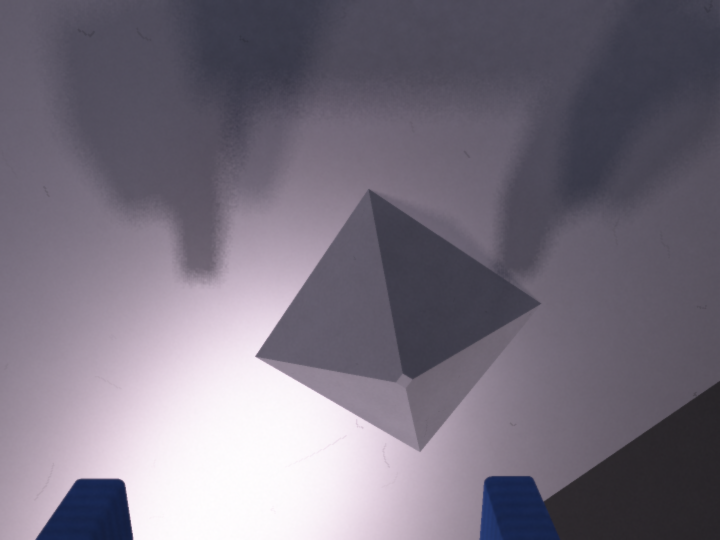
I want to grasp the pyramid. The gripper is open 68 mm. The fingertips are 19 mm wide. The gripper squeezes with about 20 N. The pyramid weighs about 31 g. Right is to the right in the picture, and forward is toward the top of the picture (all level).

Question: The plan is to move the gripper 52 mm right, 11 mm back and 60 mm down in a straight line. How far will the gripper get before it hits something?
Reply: About 66 mm
